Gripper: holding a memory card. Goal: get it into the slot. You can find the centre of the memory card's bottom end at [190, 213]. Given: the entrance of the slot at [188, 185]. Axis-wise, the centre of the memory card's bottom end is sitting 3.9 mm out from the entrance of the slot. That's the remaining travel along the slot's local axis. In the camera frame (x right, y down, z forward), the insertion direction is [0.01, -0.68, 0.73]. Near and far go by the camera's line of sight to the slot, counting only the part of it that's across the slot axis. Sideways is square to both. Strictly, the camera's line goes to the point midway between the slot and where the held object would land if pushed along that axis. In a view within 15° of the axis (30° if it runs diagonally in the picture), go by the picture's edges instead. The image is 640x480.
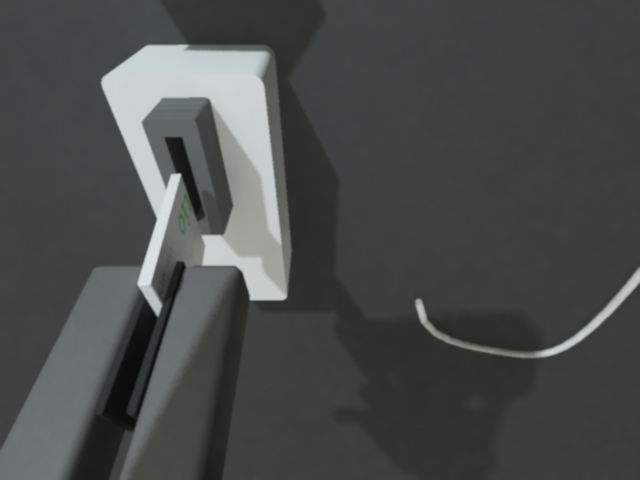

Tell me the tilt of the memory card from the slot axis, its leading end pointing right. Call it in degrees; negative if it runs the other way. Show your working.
Leading end at [190, 213]
10 mm back along its center line: [184, 241]
If it were straight, that would be at [178, 240]
The difference has a component of 5.9 px right
At about 4.54 px/mm, that's 5.9 / 4.54 = 1.3 mm
Its rear end leans asin(1.3 / 10) = 7° that way, so its leading end points left
=> -7
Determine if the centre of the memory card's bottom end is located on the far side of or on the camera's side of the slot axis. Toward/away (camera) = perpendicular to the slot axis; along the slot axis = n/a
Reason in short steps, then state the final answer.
Leading end at [190, 213], slot at [188, 185]
Gap along the axis ≈ 3.9 mm
Pushed straight in, it lands at [194, 203]
Its miss has a component of 14.5 px away from the camera
Scale that way ≈ 2.96 px/mm
Offset = 14.5 / 2.96 = 4.9 mm
=> Far side
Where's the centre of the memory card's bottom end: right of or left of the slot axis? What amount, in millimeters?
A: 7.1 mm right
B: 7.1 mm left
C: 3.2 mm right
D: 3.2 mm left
C
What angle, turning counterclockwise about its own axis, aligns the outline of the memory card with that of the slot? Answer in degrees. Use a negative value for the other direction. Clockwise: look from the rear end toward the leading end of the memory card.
0
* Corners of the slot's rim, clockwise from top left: [164, 136], [182, 136], [208, 224], [193, 224]
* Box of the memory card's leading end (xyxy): [171, 173, 205, 246]
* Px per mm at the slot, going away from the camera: 3.1
